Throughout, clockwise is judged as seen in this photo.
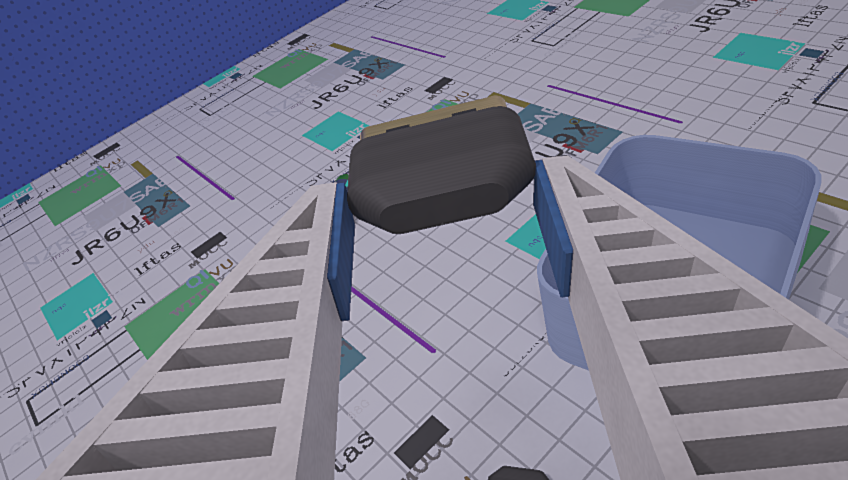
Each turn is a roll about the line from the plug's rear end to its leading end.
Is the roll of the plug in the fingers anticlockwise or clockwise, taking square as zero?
Anticlockwise
